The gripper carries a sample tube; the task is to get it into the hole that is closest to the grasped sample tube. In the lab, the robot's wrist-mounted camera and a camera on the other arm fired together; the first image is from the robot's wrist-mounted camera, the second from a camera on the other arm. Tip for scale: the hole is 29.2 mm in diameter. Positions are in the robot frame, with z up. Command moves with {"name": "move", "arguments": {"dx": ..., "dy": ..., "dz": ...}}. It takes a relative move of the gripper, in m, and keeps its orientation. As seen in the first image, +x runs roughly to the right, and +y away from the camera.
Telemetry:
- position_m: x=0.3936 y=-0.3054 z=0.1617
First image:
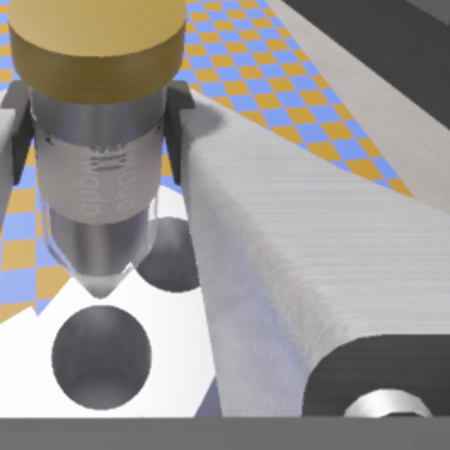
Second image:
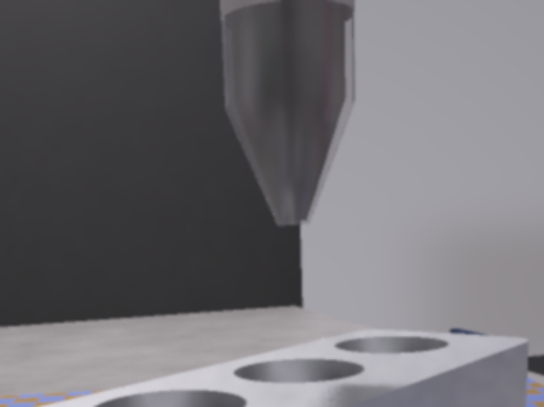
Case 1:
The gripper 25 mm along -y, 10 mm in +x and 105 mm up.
{"name": "move", "arguments": {"dx": 0.0100, "dy": -0.0250, "dz": 0.1050}}
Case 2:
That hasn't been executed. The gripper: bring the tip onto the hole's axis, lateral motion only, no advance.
{"name": "move", "arguments": {"dx": 0.0001, "dy": 0.0006, "dz": 0.0000}}
